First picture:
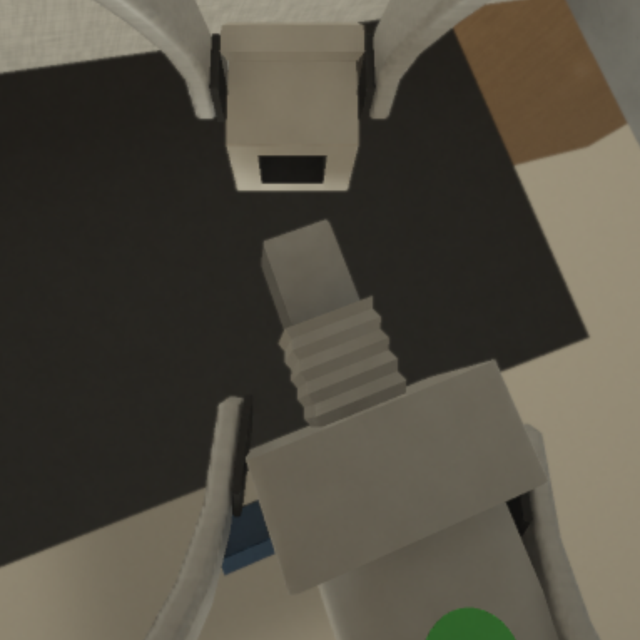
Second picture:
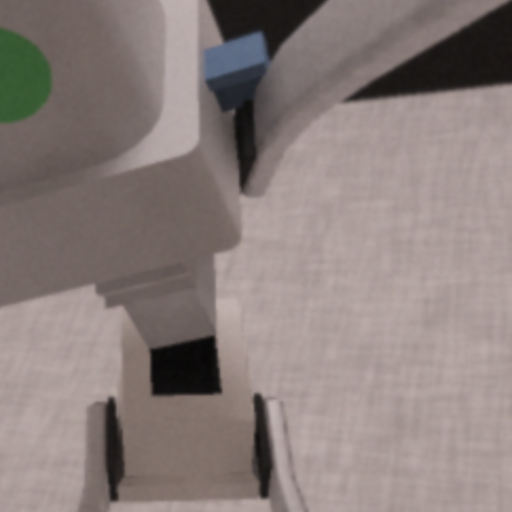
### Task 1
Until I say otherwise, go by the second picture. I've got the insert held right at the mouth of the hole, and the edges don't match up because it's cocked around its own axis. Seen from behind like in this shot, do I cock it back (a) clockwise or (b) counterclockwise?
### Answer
b
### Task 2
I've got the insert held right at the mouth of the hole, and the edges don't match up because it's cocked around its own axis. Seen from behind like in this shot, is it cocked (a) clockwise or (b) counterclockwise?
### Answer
a
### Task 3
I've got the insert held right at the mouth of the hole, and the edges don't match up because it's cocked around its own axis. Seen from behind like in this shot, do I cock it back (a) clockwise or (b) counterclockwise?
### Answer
b
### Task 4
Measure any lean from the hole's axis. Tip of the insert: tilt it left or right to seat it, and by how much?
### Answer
Left by 20.3°
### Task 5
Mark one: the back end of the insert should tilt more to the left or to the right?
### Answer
right
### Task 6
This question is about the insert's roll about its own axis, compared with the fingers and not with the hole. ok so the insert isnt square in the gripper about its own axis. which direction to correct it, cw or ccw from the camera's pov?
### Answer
ccw
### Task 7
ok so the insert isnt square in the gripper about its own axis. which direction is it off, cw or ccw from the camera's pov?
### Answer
cw
